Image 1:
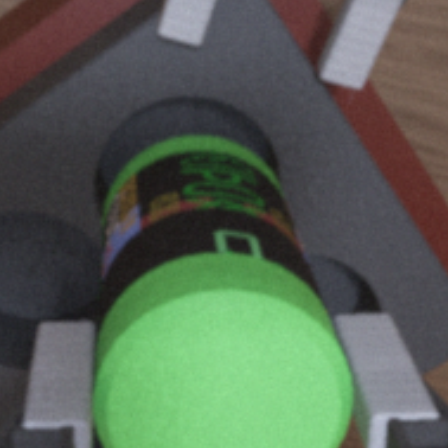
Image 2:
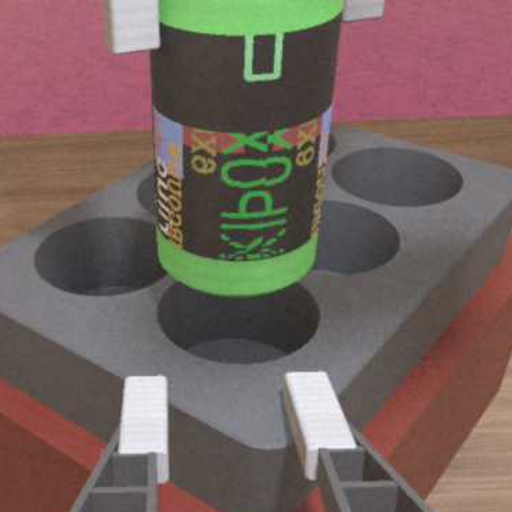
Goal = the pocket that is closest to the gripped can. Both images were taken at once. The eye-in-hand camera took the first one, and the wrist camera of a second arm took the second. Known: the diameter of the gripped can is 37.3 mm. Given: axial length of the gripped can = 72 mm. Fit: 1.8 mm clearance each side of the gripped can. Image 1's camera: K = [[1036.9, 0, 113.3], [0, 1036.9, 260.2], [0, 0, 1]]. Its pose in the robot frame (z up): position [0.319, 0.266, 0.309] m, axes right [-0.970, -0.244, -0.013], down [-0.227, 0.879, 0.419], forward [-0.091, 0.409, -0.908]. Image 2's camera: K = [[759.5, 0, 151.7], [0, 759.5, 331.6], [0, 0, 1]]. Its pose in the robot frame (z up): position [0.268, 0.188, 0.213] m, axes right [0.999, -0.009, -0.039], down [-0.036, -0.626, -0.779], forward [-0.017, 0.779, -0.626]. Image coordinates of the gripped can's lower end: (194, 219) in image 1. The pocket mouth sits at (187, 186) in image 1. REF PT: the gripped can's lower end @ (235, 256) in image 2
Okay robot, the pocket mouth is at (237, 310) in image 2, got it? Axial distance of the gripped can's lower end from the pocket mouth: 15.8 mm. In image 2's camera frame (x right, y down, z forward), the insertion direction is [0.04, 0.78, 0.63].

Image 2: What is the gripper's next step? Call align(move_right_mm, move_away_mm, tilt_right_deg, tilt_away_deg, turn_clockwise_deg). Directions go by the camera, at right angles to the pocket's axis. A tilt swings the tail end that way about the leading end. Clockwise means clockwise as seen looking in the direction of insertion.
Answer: align(1.0, -0.8, 0, 0, 0)
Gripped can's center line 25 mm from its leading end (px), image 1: (202, 271)
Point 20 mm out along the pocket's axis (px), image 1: (192, 221)
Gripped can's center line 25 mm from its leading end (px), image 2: (238, 160)
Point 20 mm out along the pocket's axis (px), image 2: (240, 243)
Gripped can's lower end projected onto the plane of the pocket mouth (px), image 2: (233, 308)
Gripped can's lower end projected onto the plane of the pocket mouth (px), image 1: (190, 191)

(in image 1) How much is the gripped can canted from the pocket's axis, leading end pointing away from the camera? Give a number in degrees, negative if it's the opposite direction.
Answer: 0
